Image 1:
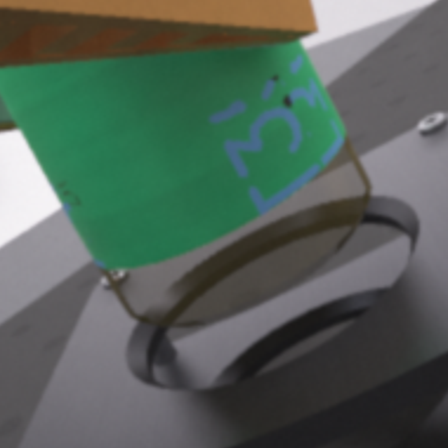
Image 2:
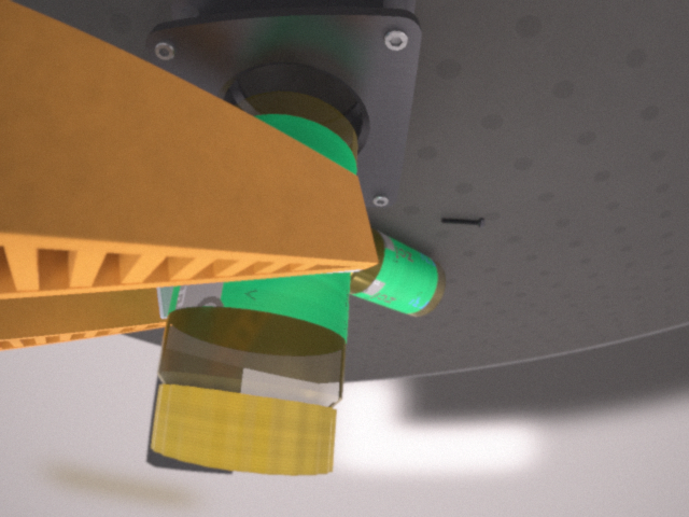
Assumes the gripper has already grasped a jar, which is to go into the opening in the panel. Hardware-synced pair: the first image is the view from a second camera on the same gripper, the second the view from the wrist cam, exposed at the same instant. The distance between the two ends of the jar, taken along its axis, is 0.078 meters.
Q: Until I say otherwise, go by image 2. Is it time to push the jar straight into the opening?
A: Yes. It's lined up and straight, so slide it straight in.
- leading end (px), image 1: (251, 252)
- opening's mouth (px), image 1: (267, 282)
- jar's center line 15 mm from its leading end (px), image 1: (198, 156)
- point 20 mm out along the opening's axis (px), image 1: (196, 154)
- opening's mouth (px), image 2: (289, 126)
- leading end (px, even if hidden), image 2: (289, 138)
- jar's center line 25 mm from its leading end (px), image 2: (274, 218)
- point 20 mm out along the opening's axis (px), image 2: (278, 184)
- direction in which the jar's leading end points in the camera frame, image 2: [0.06, -0.90, 0.44]
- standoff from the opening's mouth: 4.6 mm
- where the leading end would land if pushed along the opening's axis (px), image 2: (291, 126)
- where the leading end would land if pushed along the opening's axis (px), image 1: (267, 280)
